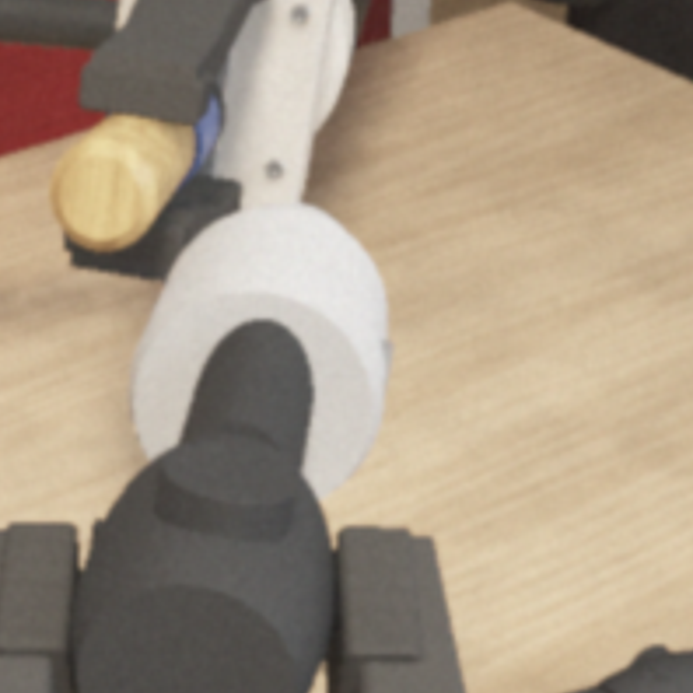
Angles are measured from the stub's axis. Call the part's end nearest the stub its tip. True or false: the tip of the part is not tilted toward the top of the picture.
False
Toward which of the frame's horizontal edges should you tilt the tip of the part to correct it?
Toward the bottom edge
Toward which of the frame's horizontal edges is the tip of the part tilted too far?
Toward the top edge
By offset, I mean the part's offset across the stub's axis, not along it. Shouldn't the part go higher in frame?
Yes
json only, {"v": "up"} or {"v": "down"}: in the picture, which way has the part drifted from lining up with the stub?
{"v": "down"}
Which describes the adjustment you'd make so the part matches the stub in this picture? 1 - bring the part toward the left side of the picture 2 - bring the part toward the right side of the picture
1
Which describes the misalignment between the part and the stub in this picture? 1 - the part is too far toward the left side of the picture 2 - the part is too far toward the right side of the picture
2
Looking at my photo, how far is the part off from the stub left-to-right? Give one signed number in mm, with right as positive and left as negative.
+28 mm
